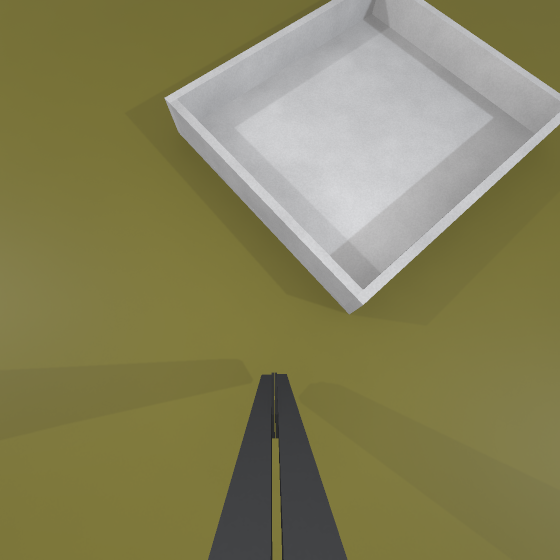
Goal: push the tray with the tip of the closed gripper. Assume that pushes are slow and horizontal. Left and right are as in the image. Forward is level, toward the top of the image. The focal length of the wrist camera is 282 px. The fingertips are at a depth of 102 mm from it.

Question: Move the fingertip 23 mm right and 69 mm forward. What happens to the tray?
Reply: It slides along with almost no turn.

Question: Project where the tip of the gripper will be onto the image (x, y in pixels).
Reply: (328, 214)

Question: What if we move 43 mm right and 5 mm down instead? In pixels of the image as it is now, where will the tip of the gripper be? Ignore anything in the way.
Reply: (387, 381)
